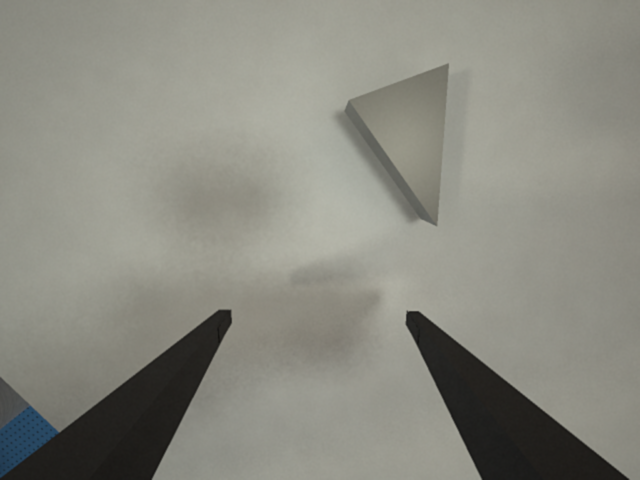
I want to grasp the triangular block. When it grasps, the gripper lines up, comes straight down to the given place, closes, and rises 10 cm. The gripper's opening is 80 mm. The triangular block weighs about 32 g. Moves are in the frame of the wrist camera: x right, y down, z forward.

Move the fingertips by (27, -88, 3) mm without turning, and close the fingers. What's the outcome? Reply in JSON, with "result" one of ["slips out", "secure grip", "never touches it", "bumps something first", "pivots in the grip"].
{"result": "secure grip"}
